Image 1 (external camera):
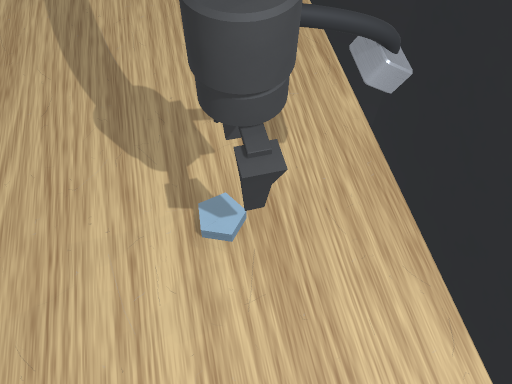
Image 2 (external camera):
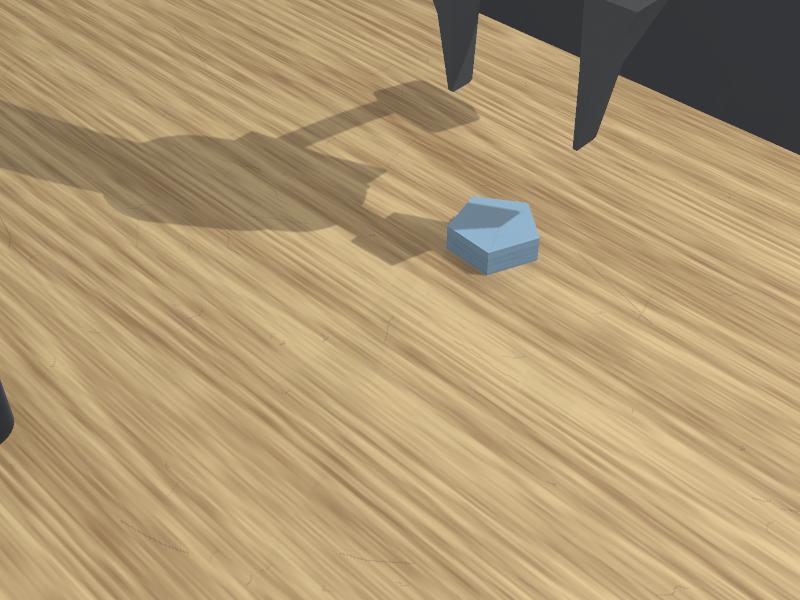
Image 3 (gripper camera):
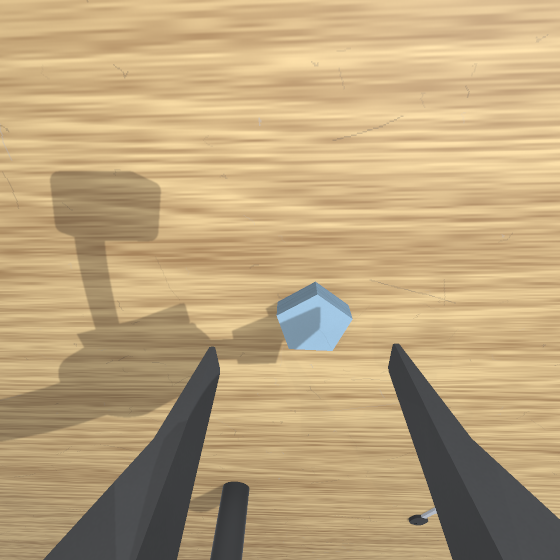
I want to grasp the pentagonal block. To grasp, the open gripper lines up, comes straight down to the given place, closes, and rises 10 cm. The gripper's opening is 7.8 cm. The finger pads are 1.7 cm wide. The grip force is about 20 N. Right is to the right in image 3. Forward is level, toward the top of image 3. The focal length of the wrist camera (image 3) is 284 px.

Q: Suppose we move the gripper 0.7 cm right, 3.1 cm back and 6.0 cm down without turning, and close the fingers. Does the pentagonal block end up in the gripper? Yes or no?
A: Yes
